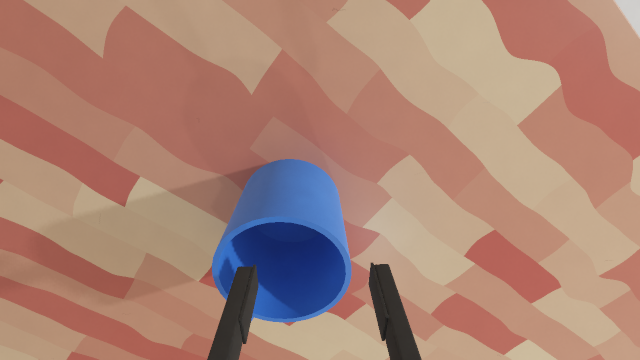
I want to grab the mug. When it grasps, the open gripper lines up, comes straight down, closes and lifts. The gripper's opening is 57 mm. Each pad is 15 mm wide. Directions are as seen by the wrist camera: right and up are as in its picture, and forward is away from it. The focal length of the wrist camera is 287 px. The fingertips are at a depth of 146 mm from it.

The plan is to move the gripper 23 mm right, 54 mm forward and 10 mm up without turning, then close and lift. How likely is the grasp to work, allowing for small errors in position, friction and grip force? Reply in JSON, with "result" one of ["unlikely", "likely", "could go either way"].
{"result": "likely"}

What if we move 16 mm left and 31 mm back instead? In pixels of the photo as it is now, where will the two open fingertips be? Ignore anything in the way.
[201, 301] and [344, 299]

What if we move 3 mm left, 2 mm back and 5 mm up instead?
[250, 265] and [364, 264]
